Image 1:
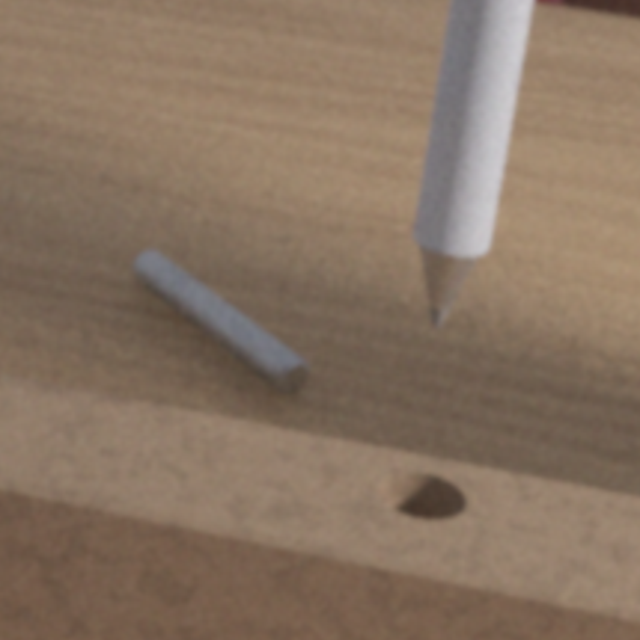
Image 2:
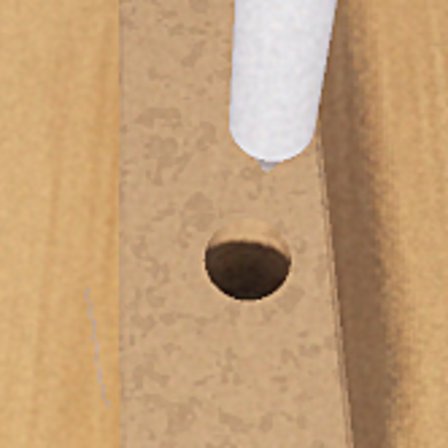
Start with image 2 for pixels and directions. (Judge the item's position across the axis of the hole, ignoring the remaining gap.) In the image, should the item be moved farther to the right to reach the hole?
No
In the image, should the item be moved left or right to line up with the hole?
Left
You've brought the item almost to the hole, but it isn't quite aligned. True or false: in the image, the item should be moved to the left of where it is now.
True
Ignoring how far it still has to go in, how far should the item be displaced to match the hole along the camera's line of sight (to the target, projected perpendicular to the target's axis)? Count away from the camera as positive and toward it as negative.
-2 mm
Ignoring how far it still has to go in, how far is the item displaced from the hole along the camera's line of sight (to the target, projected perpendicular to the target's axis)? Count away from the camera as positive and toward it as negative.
+2 mm
